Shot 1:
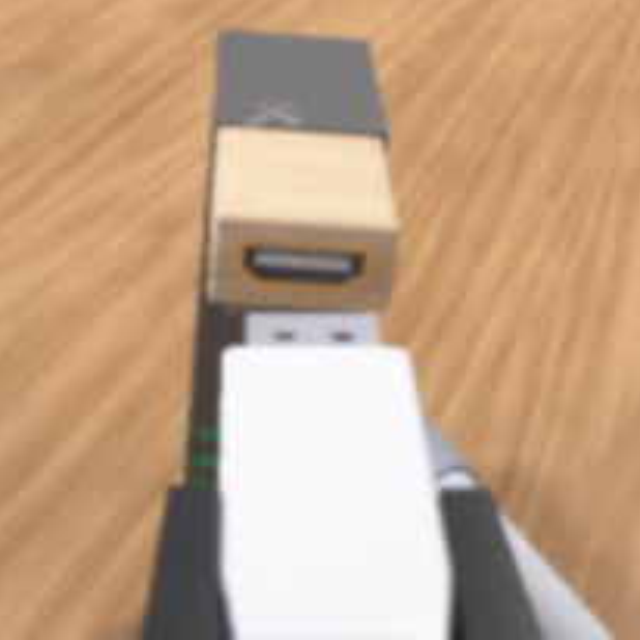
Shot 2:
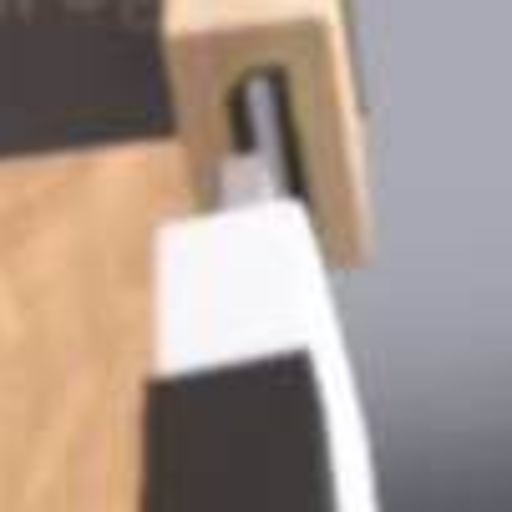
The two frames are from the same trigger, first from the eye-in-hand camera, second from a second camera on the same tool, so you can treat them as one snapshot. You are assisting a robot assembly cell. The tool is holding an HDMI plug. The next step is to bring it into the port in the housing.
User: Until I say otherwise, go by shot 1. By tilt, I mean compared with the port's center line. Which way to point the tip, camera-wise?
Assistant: Toward the camera.
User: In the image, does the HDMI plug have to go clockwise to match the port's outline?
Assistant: Yes.
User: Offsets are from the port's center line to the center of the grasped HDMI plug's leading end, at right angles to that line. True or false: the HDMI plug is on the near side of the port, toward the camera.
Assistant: False
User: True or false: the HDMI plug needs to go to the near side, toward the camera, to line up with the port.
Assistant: True
